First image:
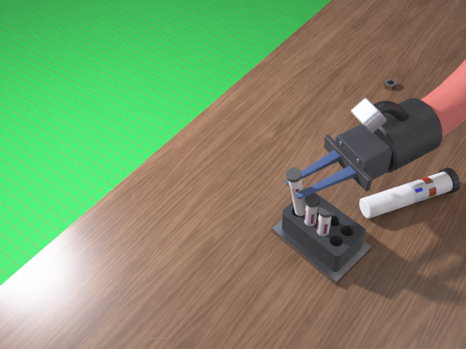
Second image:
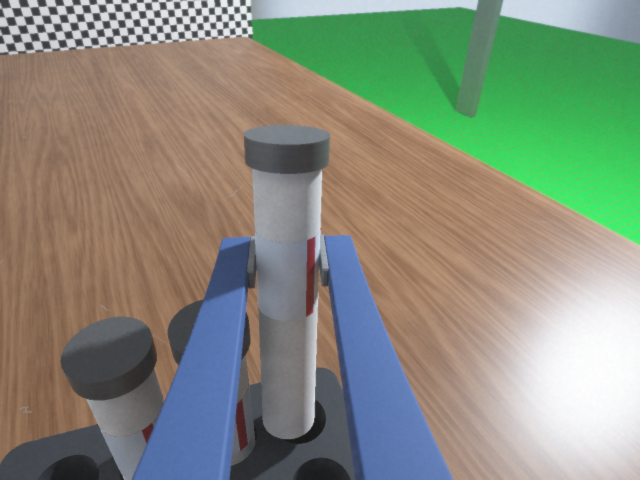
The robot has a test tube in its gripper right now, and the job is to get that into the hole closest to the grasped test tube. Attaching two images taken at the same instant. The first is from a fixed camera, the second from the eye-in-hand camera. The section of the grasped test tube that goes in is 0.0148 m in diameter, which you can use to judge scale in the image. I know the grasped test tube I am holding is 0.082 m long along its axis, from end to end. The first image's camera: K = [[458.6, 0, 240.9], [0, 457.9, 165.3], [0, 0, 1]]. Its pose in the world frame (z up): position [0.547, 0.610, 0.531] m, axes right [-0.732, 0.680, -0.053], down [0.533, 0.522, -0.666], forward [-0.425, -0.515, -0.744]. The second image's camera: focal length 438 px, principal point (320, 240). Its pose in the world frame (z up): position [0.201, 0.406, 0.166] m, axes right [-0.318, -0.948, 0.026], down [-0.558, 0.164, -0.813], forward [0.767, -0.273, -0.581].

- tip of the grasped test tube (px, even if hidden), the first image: (300, 211)
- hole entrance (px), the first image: (298, 211)
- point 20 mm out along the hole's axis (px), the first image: (298, 202)
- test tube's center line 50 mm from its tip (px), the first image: (296, 189)
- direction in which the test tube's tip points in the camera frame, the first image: [0.20, 0.60, 0.77]
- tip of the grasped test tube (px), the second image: (288, 419)
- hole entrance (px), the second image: (299, 418)
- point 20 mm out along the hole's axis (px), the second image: (299, 375)
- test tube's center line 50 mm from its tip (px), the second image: (287, 269)
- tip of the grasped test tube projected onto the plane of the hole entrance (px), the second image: (288, 425)
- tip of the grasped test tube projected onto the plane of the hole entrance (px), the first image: (300, 212)
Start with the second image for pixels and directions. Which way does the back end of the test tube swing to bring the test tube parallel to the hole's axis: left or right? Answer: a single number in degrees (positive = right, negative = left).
-1
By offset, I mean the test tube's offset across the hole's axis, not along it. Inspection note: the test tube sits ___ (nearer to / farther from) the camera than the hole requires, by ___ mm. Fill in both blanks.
Nearer to, 2.1 mm
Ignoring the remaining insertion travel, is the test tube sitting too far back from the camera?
No.
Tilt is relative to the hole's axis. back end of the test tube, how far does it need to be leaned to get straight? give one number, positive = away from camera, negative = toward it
-9°
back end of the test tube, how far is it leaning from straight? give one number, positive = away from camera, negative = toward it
+9°
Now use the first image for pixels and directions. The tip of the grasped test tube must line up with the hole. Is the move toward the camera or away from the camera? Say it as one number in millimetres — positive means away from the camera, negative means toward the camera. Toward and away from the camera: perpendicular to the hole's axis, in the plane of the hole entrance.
1.3
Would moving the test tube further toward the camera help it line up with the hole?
No
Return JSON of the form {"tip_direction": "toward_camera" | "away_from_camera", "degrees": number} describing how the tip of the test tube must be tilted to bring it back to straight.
{"tip_direction": "toward_camera", "degrees": 5}
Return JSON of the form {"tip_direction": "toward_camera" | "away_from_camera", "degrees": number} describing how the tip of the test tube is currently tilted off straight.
{"tip_direction": "away_from_camera", "degrees": 5}
